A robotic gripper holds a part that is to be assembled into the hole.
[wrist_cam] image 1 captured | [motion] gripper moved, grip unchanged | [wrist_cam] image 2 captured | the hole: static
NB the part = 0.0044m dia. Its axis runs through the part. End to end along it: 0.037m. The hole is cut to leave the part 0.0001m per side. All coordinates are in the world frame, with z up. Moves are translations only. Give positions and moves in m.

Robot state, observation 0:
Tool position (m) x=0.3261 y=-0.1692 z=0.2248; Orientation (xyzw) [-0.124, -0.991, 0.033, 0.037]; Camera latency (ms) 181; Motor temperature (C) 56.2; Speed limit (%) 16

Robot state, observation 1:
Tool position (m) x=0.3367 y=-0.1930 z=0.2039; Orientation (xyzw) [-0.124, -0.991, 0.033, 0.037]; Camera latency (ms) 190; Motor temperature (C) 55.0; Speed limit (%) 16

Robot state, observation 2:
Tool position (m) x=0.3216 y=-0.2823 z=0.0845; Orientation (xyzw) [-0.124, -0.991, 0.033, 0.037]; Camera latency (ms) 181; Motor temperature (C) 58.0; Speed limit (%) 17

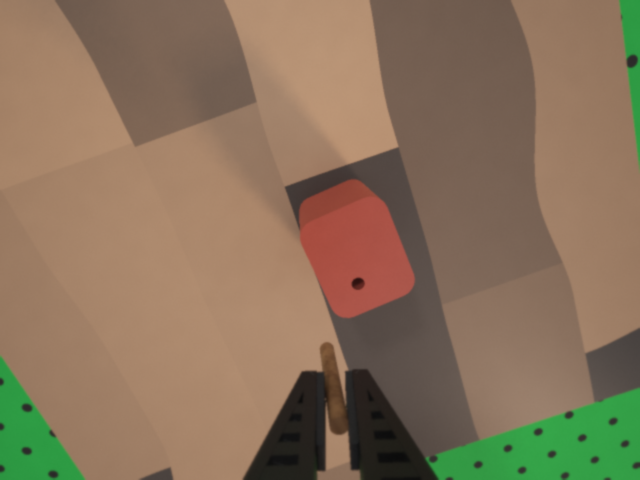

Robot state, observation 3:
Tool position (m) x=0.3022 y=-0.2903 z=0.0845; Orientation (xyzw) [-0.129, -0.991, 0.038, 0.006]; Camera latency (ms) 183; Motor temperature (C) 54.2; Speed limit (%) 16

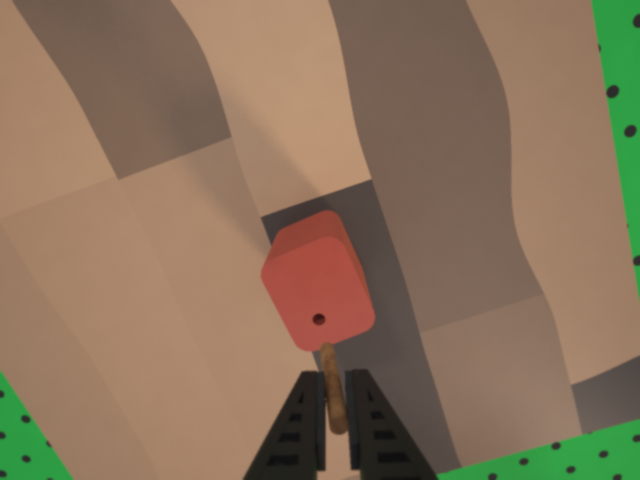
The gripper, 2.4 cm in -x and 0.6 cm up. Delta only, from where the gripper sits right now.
x=-0.0240 y=0.0000 z=0.0060

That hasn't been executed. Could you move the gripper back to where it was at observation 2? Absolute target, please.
x=0.3216 y=-0.2823 z=0.0845
